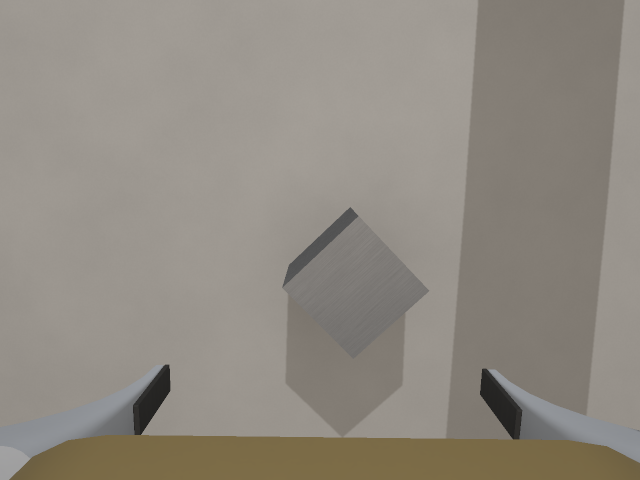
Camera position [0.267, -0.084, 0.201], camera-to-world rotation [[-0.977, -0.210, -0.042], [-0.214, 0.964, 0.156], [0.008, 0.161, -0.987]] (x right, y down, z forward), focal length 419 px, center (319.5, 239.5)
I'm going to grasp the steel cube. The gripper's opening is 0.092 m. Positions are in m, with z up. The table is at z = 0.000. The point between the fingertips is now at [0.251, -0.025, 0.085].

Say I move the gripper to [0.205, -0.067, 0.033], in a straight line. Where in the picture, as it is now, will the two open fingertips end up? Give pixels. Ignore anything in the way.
[343, 244] and [568, 248]

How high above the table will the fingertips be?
0.033 m

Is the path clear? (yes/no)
no

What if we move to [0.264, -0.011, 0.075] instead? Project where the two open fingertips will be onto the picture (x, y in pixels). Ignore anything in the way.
[133, 393] and [417, 397]

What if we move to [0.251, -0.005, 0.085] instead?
[159, 438] and [462, 442]

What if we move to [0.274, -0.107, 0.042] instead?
[184, 100] and [436, 105]

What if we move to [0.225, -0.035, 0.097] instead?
[258, 384] and [602, 389]

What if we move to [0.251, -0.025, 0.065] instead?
[190, 348] and [458, 352]

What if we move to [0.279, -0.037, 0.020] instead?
[162, 268] and [371, 271]

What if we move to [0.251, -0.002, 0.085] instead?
[158, 445] and [460, 448]
